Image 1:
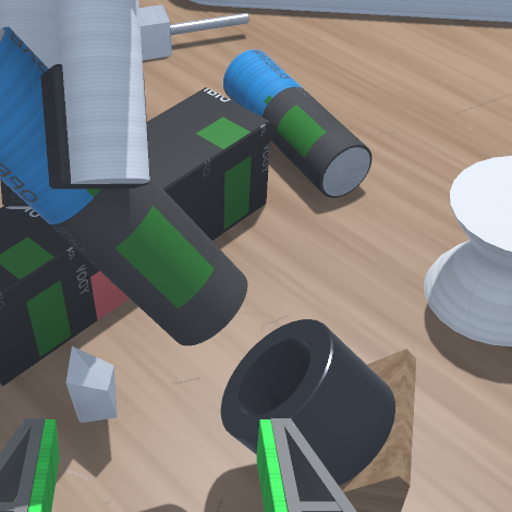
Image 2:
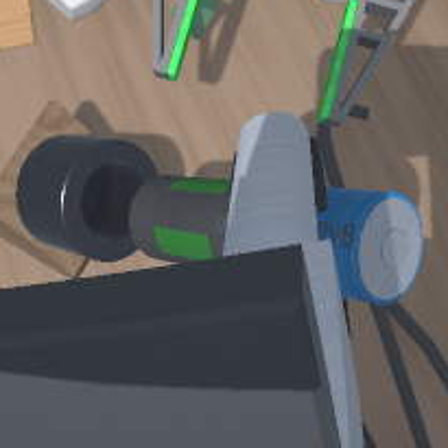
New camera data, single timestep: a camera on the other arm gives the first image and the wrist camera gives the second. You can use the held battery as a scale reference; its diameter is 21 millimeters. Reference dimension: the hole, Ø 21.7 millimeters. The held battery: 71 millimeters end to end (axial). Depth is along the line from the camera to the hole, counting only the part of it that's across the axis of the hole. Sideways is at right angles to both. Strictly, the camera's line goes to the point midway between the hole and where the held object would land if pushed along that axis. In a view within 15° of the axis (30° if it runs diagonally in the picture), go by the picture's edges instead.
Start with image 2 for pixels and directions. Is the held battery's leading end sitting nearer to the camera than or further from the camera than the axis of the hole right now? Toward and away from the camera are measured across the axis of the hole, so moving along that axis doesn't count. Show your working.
Image 2: tip at (163, 217), hole at (114, 201)
Image 1: tip at (210, 308), hole at (273, 376)
Let g be the gap along the axis, d the offset away from image 2's camera, and s the offset downward in image 2
s ≈ 1.4 mm
In image 2 it looks 12.5 mm out along the axis: 0.6 g + 0.8 d = 12.5
In image 1 it looks 20.3 mm out along the axis: 0.85 g + 0.16 d + 0.51 s = 20.3
Solving: g = 23.4 mm, d = -1.9 mm
Answer: Nearer
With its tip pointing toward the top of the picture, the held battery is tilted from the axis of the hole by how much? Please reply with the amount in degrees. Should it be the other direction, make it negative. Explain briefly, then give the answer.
Tip at (163, 217)
50 mm back along its center line: (312, 238)
If it were straight, that would be at (320, 249)
The difference has a component of 9.3 px toward the top of the picture
At about 4.97 px/mm, that's 9.3 / 4.97 = 1.9 mm
Its back end leans asin(1.9 / 50) = 2° that way, so its tip points toward the bottom of the picture
Answer: -2
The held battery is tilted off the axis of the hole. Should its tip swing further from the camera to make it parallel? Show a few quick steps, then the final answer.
Tip at (163, 217)
50 mm back along its center line: (312, 238)
If it were straight, that would be at (320, 249)
The difference has a component of 9.7 px nearer to the camera
At about 3.08 px/mm, that's 9.7 / 3.08 = 3.1 mm
Its back end leans asin(3.1 / 50) = 4° that way, so its tip points further from the camera
Answer: No
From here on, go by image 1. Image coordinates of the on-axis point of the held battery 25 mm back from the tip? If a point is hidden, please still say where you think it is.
(135, 234)
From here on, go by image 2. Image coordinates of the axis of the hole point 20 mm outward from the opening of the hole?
(161, 211)
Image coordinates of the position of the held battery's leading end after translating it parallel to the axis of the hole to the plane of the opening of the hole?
(107, 205)
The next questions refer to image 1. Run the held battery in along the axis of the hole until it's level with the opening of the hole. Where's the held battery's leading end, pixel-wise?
(278, 368)
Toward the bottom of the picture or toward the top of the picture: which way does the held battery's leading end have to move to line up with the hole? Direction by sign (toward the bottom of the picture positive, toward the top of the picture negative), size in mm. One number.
2.2
